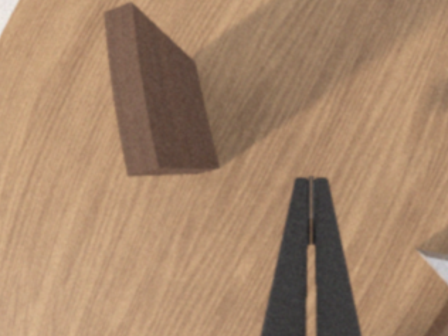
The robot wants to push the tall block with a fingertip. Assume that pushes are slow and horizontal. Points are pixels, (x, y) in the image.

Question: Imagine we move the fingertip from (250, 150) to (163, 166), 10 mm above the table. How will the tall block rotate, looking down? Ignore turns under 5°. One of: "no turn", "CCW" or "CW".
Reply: CW
